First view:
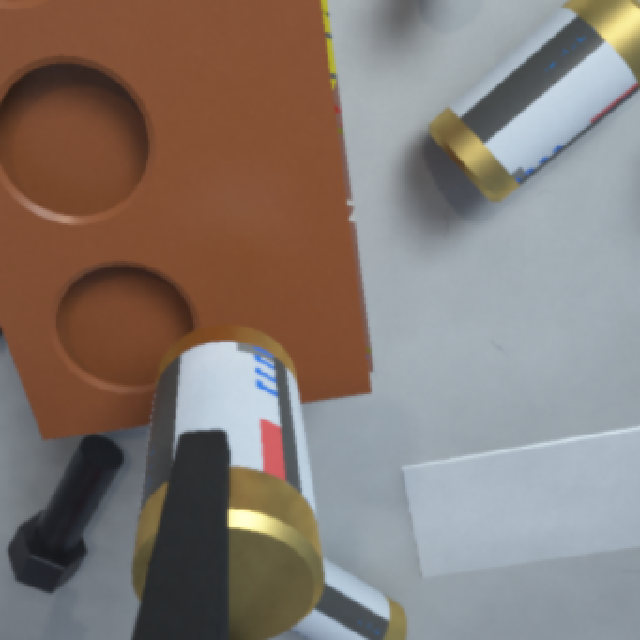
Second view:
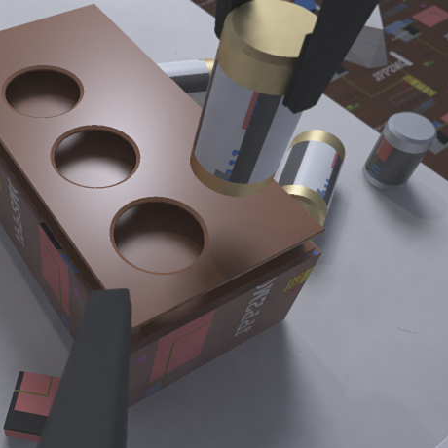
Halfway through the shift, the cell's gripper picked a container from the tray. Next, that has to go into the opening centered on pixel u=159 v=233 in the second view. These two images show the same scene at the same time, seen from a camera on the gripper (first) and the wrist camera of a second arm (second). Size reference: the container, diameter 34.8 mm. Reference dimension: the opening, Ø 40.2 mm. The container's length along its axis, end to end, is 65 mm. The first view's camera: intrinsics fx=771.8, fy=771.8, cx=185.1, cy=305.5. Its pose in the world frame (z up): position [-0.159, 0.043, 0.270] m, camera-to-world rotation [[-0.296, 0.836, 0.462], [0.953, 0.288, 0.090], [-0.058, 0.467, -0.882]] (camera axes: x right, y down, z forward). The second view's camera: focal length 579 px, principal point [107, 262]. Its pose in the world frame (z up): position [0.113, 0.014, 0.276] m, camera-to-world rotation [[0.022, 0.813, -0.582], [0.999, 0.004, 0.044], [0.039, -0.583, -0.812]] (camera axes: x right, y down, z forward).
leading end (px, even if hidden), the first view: [226, 379]
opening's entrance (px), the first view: [124, 330]
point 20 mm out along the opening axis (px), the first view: [114, 367]
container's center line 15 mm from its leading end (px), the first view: [226, 416]
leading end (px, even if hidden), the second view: [230, 168]
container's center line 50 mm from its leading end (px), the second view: [266, 65]
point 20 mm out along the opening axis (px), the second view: [164, 203]
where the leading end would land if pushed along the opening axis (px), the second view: [217, 213]
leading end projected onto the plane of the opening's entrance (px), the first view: [227, 323]
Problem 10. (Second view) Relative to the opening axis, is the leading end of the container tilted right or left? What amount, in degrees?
left, 1.8 degrees
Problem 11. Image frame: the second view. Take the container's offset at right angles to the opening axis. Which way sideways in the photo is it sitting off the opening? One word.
right
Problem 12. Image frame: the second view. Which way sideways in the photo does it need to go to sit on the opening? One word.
left
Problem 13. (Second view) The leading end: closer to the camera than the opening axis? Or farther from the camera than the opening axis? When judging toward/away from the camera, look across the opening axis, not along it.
farther
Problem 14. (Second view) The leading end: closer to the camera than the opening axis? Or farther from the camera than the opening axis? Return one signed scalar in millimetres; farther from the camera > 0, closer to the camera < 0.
19
